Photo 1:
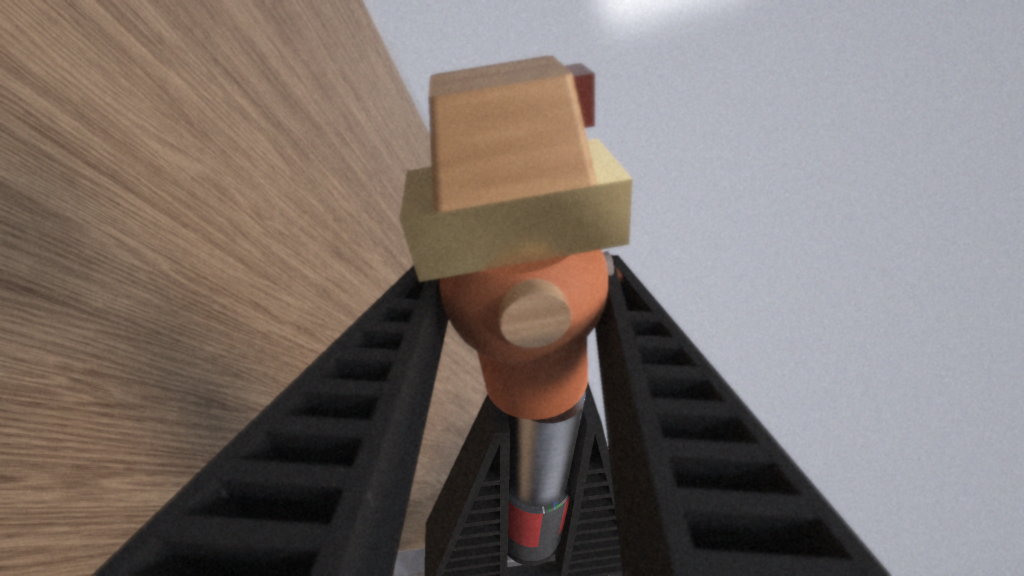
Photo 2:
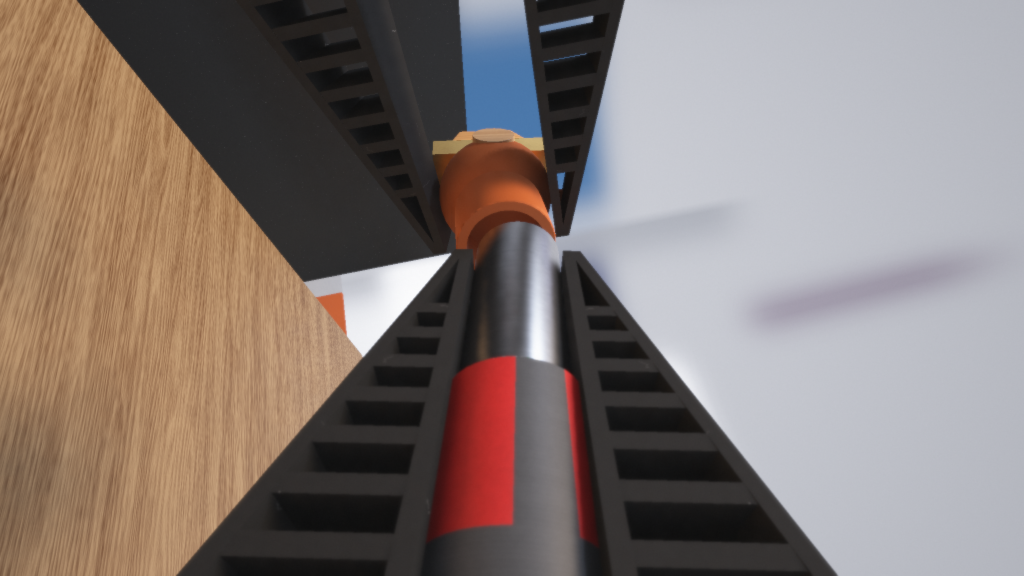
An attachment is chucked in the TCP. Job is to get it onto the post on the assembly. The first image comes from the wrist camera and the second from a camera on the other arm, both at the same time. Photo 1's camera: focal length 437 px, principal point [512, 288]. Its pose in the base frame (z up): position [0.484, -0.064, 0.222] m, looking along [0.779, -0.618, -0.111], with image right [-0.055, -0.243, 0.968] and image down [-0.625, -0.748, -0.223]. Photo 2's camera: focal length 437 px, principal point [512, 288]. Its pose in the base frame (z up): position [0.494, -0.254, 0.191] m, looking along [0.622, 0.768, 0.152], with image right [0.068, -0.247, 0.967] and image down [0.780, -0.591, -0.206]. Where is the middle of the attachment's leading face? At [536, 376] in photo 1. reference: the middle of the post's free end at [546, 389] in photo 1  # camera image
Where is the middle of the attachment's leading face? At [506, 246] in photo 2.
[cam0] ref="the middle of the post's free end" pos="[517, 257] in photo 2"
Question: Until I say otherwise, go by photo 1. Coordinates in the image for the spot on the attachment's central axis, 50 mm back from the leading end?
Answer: [513, 209]
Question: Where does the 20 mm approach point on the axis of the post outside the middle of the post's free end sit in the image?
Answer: [552, 338]
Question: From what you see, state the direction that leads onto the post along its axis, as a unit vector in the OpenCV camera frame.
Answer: [-0.02, 0.78, 0.62]
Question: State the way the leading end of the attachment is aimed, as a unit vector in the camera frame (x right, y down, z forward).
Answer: [0.12, 0.78, 0.61]
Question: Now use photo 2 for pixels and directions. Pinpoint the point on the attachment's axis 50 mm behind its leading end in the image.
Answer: [491, 174]
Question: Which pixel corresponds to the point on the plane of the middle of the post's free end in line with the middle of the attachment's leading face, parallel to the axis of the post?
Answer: [506, 258]
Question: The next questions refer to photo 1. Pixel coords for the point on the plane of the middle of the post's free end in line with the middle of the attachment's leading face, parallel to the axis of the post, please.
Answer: [534, 389]
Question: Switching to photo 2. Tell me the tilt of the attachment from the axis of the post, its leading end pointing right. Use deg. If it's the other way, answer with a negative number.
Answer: 8
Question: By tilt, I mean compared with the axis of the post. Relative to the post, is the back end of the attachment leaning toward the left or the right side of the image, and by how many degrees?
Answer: Toward the left side, 8 degrees
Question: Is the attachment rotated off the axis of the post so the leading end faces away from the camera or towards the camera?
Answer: Towards
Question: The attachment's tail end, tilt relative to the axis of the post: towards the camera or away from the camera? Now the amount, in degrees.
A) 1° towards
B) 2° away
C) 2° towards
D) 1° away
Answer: B
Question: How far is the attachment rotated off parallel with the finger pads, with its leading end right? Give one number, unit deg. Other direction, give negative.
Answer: 8
